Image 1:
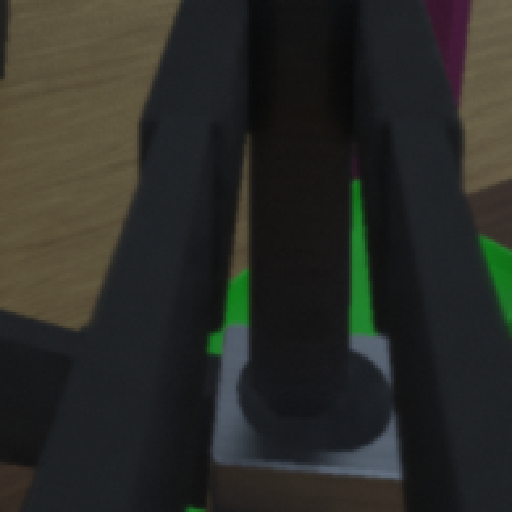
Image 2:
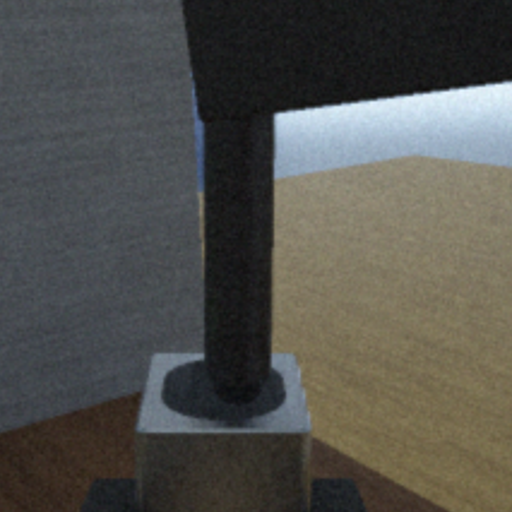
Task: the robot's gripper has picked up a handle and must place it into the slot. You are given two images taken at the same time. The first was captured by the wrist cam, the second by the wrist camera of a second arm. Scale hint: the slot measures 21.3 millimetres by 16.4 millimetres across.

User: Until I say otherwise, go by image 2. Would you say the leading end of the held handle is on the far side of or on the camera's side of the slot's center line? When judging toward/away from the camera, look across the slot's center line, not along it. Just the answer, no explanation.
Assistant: Camera's side
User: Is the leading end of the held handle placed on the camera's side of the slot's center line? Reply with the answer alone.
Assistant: Yes
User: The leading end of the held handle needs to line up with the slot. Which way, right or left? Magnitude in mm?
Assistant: Left, 2 mm
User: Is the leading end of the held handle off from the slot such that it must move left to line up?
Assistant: Yes
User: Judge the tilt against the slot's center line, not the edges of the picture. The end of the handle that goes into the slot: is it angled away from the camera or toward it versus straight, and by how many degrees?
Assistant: Away from the camera, 5°
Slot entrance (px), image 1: [315, 393]
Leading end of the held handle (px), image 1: [298, 400]
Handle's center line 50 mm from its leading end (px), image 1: [301, 53]
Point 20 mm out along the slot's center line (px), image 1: [329, 261]
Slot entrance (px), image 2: [223, 386]
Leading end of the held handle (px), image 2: [237, 389]
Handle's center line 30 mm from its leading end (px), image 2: [238, 166]
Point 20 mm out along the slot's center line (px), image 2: [223, 240]
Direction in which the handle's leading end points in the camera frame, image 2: [0.00, 0.97, 0.24]
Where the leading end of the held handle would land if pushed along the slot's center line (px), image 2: [237, 393]
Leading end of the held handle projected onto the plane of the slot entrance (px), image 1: [298, 404]
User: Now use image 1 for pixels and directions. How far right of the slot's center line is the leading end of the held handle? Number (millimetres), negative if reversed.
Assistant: -2
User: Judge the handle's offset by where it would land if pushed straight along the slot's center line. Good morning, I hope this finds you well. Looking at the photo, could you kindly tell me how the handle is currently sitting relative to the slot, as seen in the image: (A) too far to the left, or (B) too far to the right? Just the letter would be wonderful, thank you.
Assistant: A
